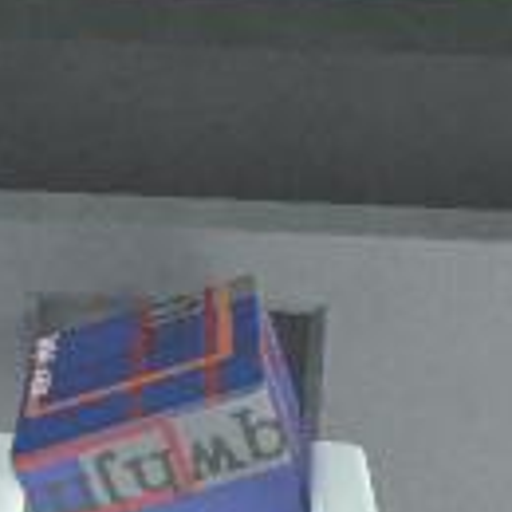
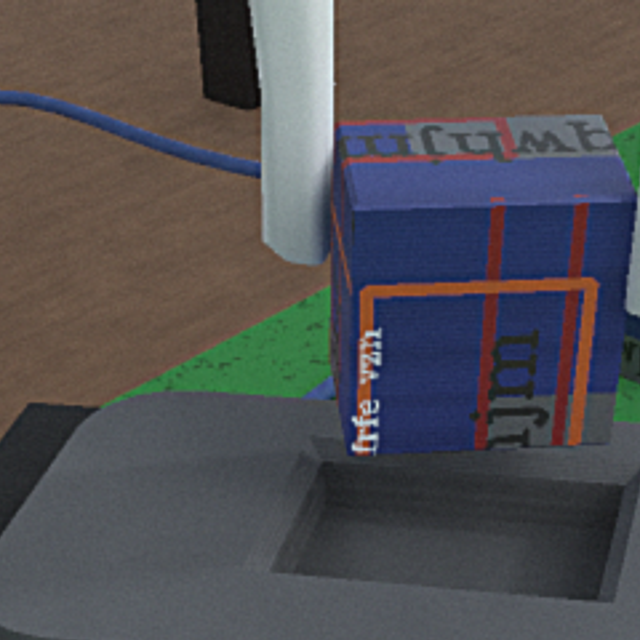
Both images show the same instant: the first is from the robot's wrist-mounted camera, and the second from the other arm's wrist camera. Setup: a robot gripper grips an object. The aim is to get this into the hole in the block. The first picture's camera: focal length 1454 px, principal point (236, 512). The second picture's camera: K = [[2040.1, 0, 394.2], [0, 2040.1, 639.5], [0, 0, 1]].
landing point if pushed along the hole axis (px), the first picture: (174, 344)
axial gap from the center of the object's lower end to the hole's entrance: 8.8 mm
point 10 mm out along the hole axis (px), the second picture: (449, 431)
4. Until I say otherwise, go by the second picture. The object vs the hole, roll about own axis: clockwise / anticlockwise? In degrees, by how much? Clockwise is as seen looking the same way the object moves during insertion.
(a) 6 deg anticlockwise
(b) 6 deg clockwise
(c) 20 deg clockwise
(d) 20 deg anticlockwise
d
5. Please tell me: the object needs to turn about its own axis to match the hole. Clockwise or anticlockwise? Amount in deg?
clockwise, 20 deg
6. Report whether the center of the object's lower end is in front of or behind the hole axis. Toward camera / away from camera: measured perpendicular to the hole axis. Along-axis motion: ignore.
behind
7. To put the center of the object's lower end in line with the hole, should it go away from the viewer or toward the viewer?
toward
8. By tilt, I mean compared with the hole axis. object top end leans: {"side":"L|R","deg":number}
{"side":"R","deg":4}
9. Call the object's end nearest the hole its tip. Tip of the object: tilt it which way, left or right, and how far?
4° to the right
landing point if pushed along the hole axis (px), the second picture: (467, 476)
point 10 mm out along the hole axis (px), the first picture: (164, 434)
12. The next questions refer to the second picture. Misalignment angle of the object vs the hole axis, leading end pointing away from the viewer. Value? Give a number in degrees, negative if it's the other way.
6
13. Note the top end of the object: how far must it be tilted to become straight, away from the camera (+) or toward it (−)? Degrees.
6°
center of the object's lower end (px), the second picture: (466, 405)
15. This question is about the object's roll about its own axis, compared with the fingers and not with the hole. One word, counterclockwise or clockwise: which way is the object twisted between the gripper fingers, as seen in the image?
counterclockwise
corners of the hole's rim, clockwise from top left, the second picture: (321, 445), (626, 469), (596, 590), (264, 561)
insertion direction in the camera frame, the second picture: [0.03, 0.82, 0.57]
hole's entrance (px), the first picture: (171, 402)
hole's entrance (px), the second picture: (450, 513)
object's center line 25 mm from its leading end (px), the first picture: (164, 473)
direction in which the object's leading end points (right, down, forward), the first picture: [-0.03, -0.53, 0.85]
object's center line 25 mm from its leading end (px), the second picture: (480, 196)
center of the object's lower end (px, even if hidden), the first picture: (167, 369)
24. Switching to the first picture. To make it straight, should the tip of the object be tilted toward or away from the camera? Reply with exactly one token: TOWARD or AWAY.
AWAY
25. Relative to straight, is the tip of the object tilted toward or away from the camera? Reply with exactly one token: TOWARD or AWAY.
TOWARD
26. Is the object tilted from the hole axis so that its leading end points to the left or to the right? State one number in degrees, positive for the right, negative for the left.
-6
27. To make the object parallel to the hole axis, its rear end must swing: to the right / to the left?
left
